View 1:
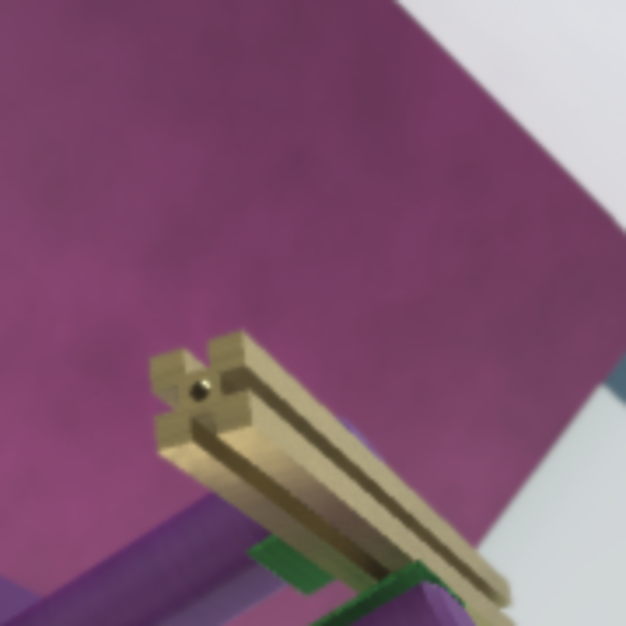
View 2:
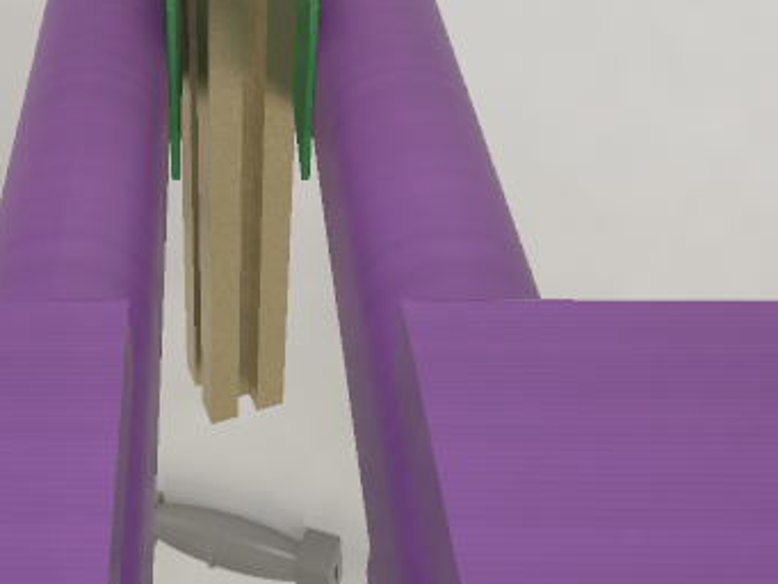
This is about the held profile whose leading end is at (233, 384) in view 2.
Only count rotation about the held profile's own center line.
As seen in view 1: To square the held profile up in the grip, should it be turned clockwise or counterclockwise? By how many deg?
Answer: counterclockwise, 20°
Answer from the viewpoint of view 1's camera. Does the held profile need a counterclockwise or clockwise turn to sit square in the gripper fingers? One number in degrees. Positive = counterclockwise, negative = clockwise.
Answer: +20
